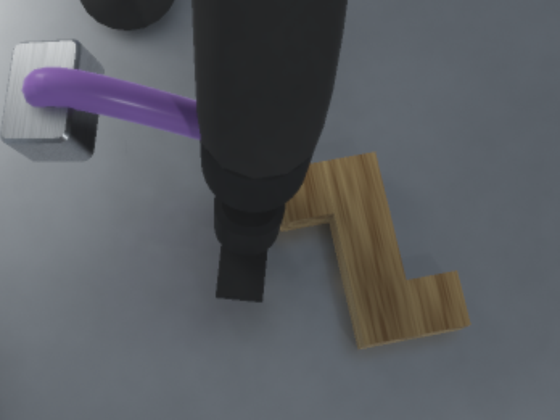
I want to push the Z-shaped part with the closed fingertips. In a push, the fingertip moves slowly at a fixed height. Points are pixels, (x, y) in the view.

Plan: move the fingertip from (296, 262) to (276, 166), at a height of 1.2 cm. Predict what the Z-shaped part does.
It slides, and turns clockwise by about 30° (seen from above).
